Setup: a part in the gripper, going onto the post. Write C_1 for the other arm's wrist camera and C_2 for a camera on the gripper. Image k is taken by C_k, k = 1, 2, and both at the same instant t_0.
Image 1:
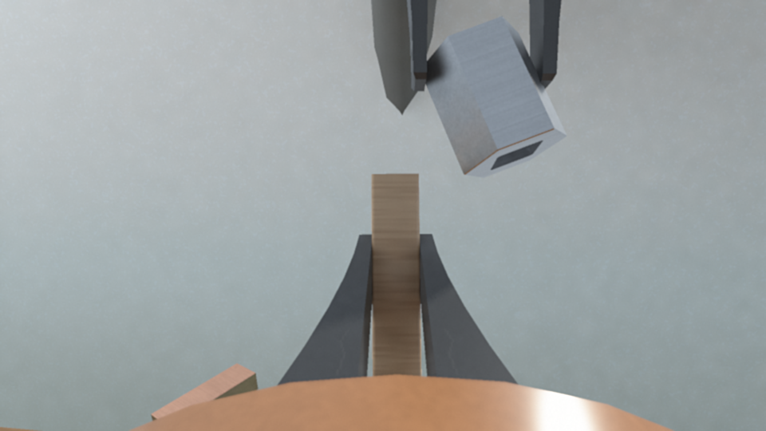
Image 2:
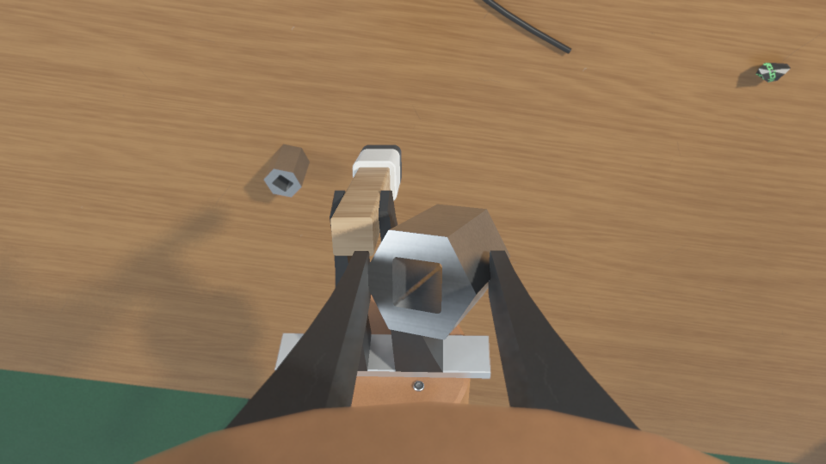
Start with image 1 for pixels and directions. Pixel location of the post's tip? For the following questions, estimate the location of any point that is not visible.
(395, 177)
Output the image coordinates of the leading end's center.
(515, 155)
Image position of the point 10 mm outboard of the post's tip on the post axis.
(394, 141)
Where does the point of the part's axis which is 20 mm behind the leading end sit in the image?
(487, 91)
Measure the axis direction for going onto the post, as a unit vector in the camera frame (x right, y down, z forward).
[0.01, 1.00, -0.08]
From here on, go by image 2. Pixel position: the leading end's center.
(460, 249)
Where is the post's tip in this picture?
(352, 236)
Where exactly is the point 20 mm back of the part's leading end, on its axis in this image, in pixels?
(436, 269)
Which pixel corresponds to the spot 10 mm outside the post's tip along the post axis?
(347, 249)
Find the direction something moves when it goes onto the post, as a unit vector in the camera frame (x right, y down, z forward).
[0.05, -0.37, 0.93]
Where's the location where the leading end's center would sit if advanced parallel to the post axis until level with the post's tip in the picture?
(460, 242)
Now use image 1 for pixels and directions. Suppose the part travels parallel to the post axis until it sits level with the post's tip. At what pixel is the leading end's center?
(516, 175)
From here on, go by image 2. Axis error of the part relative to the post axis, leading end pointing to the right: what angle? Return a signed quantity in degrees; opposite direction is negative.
21
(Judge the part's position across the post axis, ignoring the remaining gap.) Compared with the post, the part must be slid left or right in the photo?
Left
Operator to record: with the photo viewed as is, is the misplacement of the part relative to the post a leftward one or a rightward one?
Rightward
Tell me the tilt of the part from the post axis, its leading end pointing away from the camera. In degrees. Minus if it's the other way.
3
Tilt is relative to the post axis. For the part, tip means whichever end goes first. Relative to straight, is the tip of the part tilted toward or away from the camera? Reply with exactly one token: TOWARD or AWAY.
AWAY
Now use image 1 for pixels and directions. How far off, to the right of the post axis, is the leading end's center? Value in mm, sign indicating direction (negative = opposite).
33.0
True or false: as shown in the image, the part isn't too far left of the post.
True
